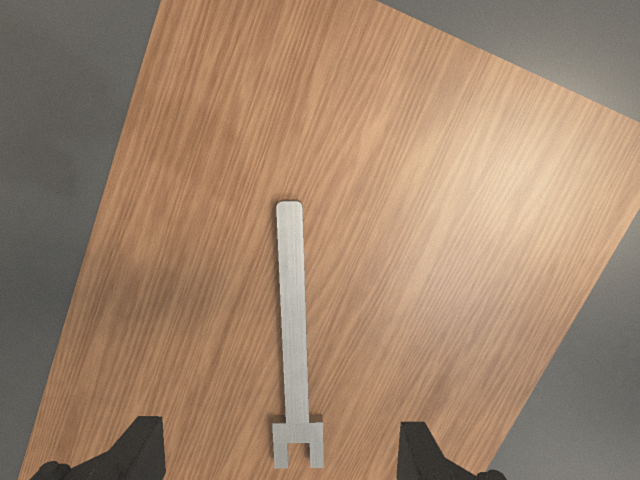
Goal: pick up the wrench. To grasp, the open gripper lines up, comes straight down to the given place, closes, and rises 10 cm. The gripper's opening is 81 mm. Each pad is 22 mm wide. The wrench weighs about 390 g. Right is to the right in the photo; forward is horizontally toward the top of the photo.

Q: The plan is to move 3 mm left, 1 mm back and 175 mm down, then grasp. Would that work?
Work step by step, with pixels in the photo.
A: Open fingertips: (243, 283) and (350, 286)
Their height above the table: 4 mm
Way in: clear.
The fingers overlap it by 7 mm from their tips.
Width at the pads: 18 mm
Once gripped, the pads press on it head-on.
Weight: about 390 g
Center of mass: (295, 353), 56 mm horizontally from the middle of where it's gripped
The pads can hold that.
Answer: Yes
